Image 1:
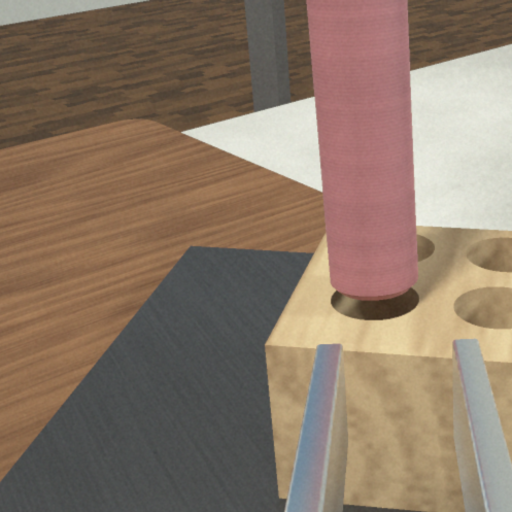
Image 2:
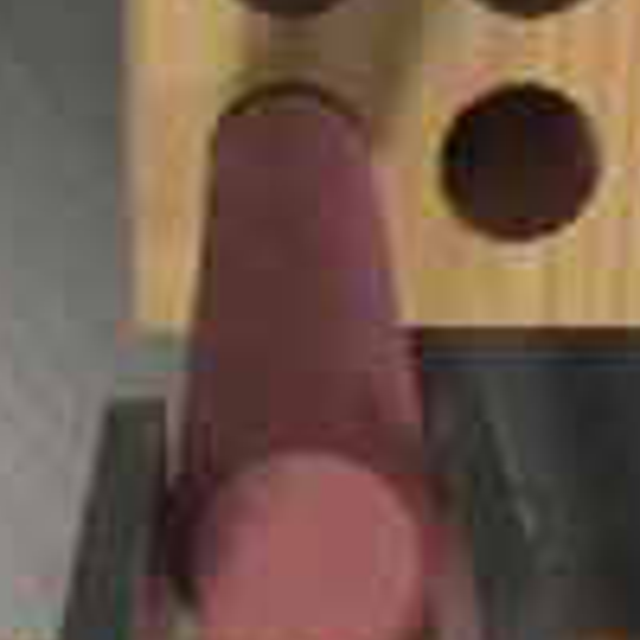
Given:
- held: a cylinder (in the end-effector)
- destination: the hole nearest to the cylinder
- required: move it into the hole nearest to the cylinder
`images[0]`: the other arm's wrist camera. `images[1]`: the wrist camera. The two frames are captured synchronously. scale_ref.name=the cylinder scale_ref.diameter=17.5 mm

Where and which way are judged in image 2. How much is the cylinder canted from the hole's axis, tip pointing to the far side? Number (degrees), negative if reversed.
+4
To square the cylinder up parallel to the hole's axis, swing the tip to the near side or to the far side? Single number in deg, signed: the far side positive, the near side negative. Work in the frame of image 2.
-4
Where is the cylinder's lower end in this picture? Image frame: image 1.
(374, 285)
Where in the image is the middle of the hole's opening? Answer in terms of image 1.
(375, 299)
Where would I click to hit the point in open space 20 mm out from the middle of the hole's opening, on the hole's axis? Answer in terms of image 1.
(372, 205)
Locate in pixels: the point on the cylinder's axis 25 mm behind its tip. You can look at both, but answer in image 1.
(367, 162)
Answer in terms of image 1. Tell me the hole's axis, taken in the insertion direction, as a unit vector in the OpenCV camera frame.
[0.01, 0.85, 0.52]
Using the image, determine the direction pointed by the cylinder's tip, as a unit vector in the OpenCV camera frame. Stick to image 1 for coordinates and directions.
[0.04, 0.89, 0.46]
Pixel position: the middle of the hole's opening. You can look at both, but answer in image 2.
(289, 165)
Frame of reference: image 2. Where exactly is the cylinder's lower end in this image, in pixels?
(291, 171)
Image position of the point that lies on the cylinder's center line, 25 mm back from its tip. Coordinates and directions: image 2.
(293, 233)
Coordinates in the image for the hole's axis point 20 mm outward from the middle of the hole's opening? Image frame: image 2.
(300, 224)
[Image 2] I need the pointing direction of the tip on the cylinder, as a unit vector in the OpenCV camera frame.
[-0.02, -0.35, 0.94]
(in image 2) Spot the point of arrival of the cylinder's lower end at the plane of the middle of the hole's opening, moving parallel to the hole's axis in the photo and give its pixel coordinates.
(289, 163)
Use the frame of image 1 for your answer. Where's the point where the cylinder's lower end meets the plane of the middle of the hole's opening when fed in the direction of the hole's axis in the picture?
(375, 298)
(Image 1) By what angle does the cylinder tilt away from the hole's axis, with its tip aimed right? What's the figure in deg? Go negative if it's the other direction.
+2
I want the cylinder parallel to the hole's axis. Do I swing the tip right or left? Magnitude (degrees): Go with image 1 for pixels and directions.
2 deg left
